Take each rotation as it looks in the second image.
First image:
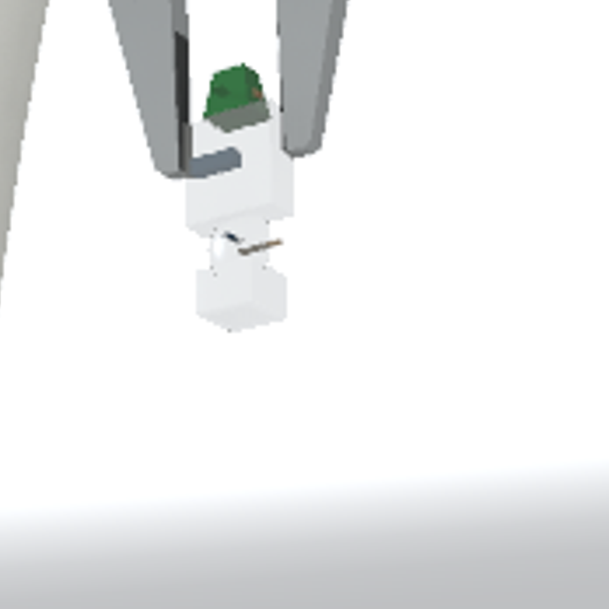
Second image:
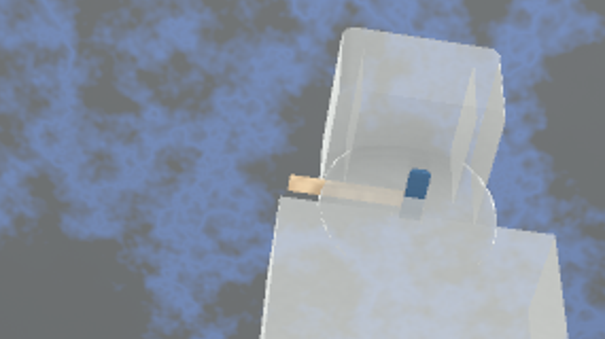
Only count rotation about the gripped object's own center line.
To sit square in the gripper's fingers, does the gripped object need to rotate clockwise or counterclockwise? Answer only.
Counterclockwise

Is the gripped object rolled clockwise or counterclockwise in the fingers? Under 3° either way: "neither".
Clockwise
